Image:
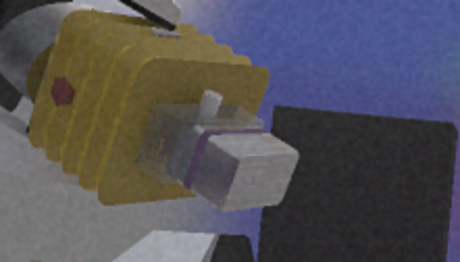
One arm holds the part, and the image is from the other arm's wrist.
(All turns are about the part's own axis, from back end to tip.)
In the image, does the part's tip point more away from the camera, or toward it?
toward
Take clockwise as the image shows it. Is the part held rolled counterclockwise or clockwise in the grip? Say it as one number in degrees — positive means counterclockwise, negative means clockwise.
13
